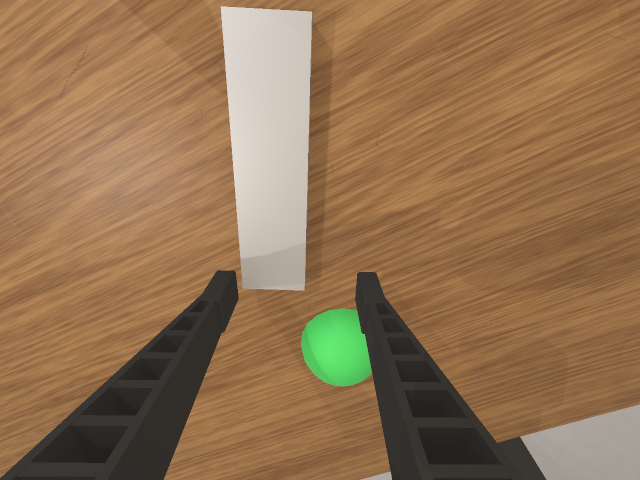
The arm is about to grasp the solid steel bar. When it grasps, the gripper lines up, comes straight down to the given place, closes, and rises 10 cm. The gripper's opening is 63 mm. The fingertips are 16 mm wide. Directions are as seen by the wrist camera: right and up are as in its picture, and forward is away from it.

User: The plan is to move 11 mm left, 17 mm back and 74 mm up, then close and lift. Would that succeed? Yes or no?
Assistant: Yes

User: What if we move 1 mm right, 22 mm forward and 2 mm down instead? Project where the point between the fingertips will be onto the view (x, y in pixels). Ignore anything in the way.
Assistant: (301, 284)

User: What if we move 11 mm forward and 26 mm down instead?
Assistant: (298, 329)
